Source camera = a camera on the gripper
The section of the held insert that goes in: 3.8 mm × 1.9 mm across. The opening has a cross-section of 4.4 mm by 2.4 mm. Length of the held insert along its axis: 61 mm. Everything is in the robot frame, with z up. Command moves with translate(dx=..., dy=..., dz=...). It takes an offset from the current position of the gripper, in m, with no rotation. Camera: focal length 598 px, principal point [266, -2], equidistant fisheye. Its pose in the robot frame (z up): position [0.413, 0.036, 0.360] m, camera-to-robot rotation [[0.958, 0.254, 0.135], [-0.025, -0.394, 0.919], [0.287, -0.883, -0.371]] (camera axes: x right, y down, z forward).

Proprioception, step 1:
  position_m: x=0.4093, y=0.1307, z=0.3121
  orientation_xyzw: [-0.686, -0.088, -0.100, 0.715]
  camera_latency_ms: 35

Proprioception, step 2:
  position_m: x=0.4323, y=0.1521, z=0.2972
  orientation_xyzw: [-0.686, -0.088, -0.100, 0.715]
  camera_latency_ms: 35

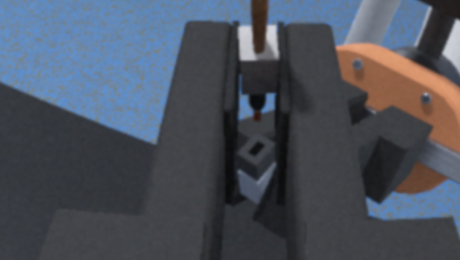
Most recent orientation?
[-0.686, -0.088, -0.100, 0.715]
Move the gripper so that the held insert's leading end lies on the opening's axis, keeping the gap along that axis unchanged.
translate(dx=-0.0003, dy=-0.0018, dz=-0.0008)
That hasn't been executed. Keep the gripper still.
translate(dx=0.0000, dy=0.0000, dz=0.0000)
